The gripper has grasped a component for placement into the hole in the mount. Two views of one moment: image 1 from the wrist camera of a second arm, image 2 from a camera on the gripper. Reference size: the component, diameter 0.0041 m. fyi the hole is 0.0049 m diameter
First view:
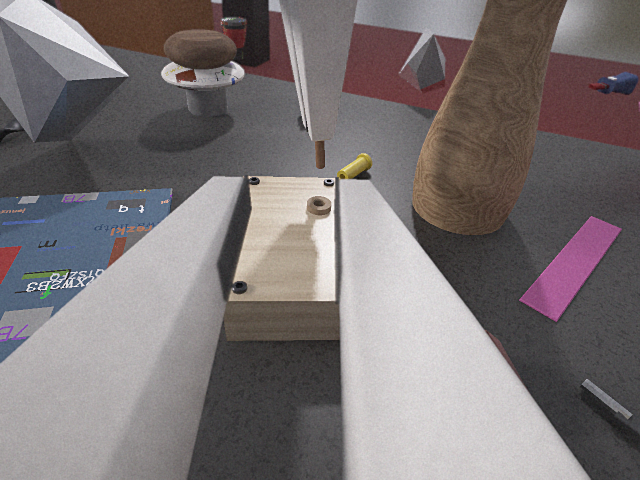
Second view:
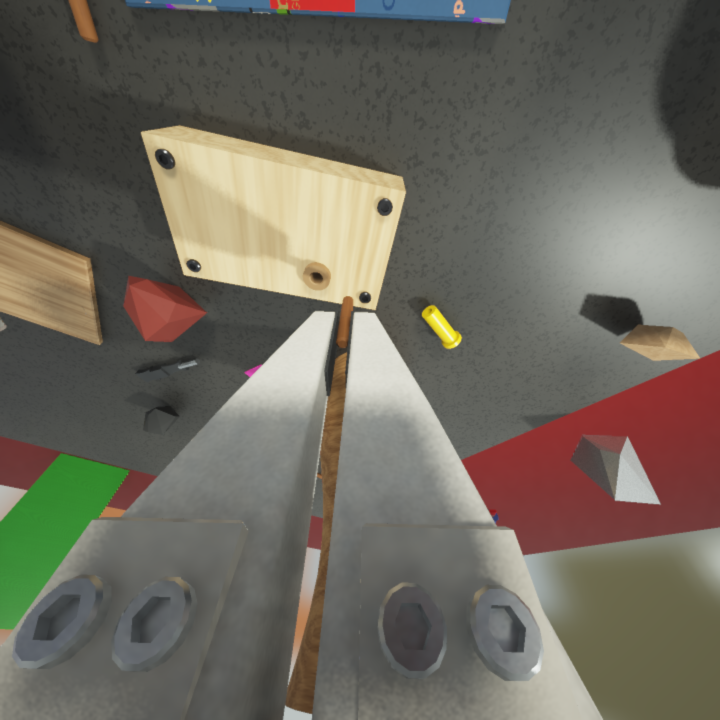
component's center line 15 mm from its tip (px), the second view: (345, 321)
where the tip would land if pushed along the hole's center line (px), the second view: (350, 286)
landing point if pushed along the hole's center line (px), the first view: (319, 186)
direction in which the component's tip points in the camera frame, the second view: [0.02, -0.63, 0.78]
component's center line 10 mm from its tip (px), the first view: (319, 146)
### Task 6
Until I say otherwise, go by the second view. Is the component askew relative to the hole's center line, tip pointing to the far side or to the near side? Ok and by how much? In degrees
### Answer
5 degrees to the far side
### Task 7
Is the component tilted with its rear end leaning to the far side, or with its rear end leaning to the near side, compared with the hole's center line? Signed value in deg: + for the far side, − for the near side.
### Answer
-5
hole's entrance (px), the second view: (316, 278)
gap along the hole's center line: 9.5 mm
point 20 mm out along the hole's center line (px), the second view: (306, 307)
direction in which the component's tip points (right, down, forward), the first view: [0.03, 0.78, 0.62]
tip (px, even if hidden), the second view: (348, 299)
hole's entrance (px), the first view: (319, 202)
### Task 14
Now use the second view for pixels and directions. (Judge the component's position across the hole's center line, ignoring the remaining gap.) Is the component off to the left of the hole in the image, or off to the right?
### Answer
It's off to the right.
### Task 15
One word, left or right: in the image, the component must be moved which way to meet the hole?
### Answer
left
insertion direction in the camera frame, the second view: [0.05, -0.69, 0.72]
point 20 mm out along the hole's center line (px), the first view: (322, 161)
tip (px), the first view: (320, 167)
